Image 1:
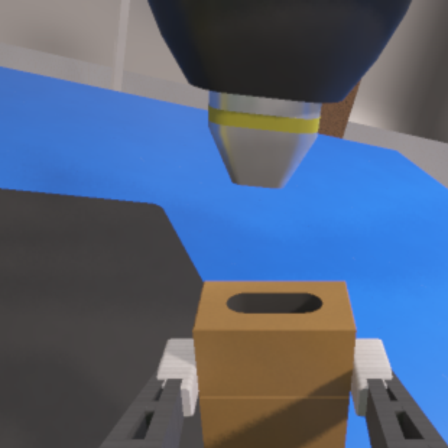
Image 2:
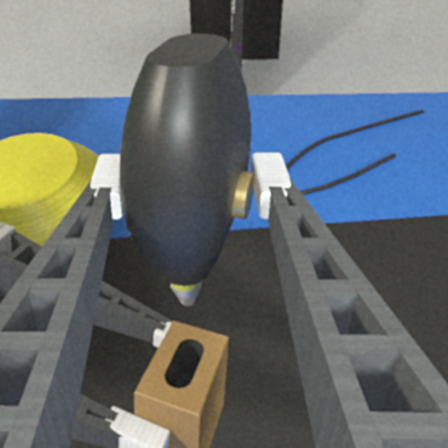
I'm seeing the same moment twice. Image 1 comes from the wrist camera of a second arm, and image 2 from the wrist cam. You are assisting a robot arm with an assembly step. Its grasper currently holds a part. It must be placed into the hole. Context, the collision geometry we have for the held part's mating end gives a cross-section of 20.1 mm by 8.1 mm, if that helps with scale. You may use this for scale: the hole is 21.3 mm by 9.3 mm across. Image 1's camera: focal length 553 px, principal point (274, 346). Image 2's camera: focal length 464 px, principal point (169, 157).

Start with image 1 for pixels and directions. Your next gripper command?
Swing the part's rear end 6 degrees to the left, pivoting on its tip. Move the part 3.2 mm to the right. Then slide it straight in.
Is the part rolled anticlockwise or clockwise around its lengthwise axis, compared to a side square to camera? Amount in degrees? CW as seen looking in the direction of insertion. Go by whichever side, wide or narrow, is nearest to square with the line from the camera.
anticlockwise, 1 degree
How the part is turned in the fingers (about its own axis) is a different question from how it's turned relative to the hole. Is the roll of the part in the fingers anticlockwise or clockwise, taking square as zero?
clockwise
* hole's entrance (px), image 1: (274, 302)
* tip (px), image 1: (258, 183)
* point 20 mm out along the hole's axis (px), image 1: (274, 215)
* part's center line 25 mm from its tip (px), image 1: (271, 37)
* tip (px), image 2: (190, 293)
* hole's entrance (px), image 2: (184, 362)
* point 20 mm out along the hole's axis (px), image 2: (186, 316)
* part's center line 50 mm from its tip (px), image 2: (189, 157)
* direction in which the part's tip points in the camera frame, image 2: [0.03, 0.87, 0.49]
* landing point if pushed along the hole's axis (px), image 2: (188, 355)
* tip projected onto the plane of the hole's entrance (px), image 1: (260, 302)
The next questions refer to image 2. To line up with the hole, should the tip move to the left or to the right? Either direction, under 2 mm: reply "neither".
neither
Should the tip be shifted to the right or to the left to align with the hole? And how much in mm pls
left, 1.1 mm
